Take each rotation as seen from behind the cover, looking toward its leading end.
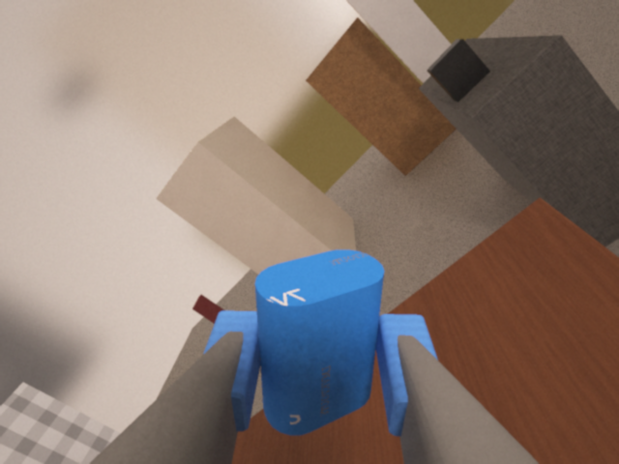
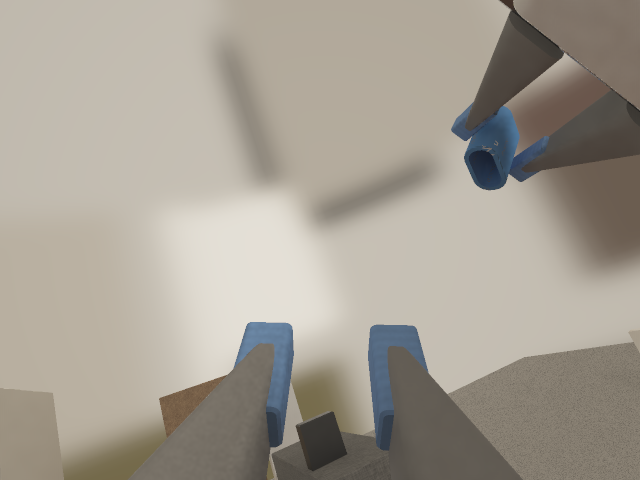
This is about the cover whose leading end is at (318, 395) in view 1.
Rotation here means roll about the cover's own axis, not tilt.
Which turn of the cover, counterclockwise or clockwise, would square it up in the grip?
clockwise
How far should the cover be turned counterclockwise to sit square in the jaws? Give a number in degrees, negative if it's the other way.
-30
